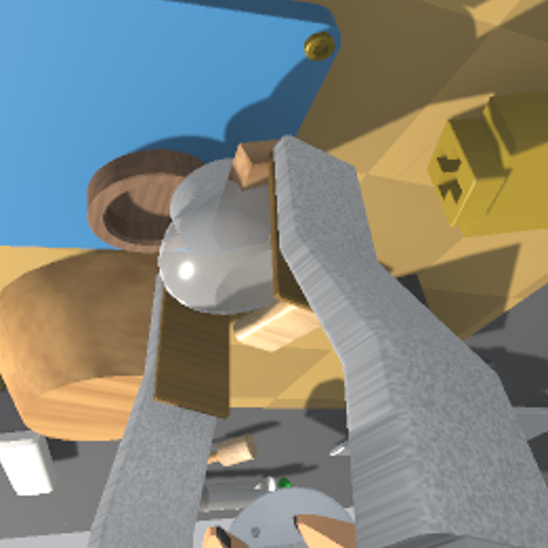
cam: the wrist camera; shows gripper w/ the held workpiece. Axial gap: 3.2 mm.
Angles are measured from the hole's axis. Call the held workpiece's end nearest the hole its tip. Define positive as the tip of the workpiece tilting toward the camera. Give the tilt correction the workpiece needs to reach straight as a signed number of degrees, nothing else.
2
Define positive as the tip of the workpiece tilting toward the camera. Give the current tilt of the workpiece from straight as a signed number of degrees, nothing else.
-2
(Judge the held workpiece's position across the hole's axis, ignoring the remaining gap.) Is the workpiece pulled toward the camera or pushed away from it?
pulled
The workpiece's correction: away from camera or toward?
Away from the camera.
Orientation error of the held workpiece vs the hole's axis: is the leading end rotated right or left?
left
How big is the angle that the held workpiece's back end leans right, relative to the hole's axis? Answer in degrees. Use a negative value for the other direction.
15
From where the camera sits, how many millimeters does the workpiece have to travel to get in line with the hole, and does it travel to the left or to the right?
15.8 mm, to the left
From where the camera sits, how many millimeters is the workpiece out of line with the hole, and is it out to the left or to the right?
15.8 mm, to the right
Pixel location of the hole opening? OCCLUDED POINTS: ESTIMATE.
[155, 216]
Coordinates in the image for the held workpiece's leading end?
[215, 193]
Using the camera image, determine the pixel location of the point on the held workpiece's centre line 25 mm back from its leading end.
[257, 270]
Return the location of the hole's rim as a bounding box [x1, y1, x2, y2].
[107, 186, 203, 243]
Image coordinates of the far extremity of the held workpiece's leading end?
[218, 222]
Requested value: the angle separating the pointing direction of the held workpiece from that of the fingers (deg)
23°
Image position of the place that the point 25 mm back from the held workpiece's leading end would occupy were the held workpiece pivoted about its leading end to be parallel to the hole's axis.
[230, 280]
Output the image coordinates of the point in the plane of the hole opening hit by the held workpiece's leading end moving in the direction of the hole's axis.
[213, 183]
